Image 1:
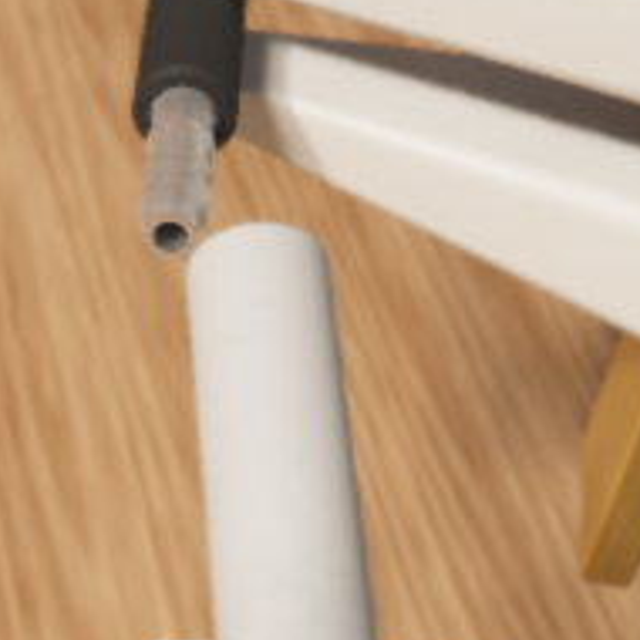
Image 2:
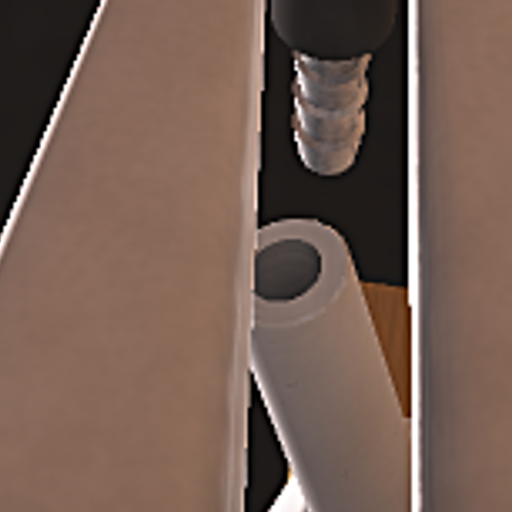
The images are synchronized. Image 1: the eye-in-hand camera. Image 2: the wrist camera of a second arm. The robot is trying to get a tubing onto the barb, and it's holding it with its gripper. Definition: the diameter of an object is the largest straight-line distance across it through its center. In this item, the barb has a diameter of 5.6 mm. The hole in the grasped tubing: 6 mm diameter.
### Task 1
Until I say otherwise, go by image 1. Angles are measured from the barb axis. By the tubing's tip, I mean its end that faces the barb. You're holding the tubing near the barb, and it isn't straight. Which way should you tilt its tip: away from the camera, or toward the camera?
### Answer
away
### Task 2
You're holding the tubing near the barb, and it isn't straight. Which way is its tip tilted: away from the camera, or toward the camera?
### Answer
toward
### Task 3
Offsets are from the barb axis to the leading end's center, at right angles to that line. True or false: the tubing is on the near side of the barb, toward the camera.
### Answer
True
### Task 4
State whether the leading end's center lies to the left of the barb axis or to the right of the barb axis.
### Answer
Right
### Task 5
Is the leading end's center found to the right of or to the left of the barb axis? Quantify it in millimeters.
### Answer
6.7 mm right
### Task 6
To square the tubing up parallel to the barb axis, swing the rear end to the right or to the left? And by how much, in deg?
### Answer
8° left
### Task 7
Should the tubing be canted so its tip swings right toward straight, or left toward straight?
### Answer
Right
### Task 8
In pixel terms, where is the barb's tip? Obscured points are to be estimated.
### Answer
(170, 237)
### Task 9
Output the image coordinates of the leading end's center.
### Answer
(257, 267)
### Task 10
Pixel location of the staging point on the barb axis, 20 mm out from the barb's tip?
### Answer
(150, 411)
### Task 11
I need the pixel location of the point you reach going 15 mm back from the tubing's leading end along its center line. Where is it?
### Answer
(276, 442)
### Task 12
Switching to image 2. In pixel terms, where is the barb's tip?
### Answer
(327, 150)
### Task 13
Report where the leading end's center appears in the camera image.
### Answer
(284, 270)
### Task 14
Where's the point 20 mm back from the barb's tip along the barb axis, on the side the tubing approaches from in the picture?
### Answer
(322, 284)
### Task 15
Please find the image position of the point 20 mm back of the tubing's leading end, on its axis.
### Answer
(341, 424)
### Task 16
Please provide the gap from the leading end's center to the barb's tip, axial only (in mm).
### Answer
6.6
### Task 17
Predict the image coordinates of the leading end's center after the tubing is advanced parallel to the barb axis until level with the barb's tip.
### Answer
(285, 223)
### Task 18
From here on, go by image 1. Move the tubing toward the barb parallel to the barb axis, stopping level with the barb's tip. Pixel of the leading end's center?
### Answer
(260, 214)
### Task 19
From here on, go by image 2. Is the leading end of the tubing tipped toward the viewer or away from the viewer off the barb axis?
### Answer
Away
